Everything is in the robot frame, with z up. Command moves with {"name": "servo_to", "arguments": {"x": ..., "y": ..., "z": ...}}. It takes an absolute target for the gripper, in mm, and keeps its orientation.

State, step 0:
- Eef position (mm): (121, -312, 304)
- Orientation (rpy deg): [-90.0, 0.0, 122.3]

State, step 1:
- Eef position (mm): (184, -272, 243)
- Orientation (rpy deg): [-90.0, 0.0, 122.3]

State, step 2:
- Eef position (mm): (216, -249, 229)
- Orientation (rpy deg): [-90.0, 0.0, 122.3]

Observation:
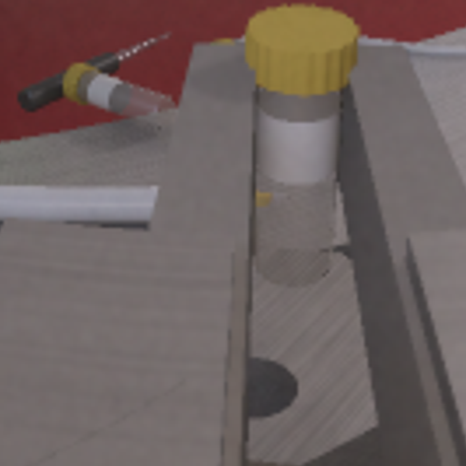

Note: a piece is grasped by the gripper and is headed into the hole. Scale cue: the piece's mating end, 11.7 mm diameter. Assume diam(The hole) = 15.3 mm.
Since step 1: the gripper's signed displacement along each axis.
(32, 23, -14)
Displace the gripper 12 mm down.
{"name": "servo_to", "arguments": {"x": 216, "y": -249, "z": 217}}
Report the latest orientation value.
[-90.0, 0.0, 122.3]
